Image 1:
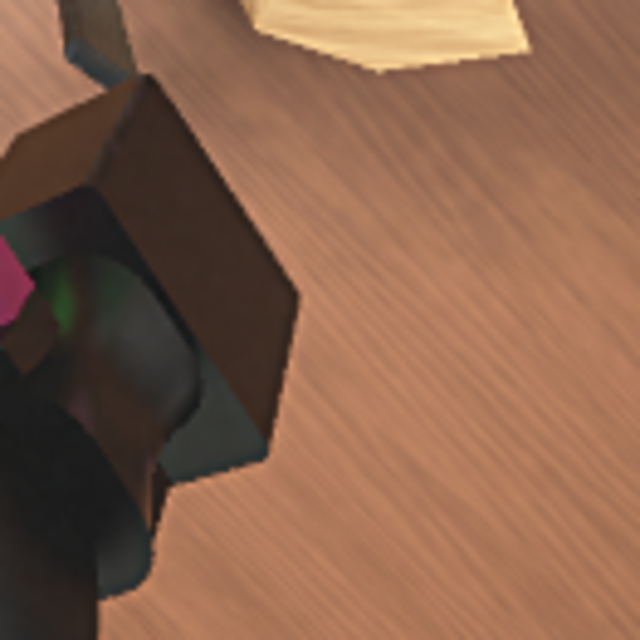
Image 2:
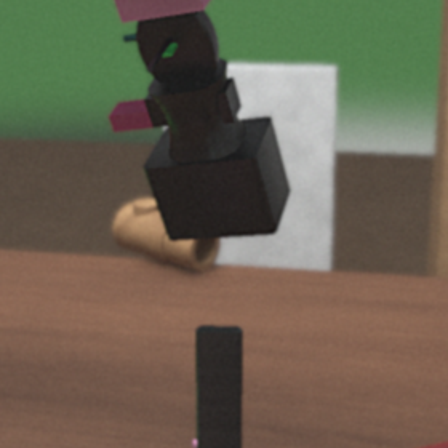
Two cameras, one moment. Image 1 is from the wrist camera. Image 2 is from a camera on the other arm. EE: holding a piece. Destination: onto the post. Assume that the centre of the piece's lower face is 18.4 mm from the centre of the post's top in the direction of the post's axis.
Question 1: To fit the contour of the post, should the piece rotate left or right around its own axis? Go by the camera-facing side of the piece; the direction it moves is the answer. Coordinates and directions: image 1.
left

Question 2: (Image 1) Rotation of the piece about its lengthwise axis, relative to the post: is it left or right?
right

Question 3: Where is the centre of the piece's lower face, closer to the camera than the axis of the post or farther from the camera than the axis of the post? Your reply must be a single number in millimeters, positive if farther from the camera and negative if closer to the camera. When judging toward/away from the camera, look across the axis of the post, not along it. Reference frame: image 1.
1.3

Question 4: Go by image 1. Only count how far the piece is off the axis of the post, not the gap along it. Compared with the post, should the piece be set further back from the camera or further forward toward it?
Further forward

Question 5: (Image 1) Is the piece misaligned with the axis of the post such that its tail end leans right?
no
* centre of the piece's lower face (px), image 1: (153, 214)
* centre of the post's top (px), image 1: (104, 75)
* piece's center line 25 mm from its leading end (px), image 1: (26, 512)
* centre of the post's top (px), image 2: (219, 326)
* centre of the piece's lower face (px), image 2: (230, 215)
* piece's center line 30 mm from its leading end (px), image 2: (176, 39)
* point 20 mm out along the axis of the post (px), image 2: (218, 206)
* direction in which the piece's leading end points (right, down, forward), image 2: [0.26, 0.84, 0.48]
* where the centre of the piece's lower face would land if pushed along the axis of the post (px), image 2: (230, 326)
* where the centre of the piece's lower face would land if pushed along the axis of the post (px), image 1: (122, 87)

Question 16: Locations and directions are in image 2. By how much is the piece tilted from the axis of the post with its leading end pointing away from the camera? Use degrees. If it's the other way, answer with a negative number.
16.2
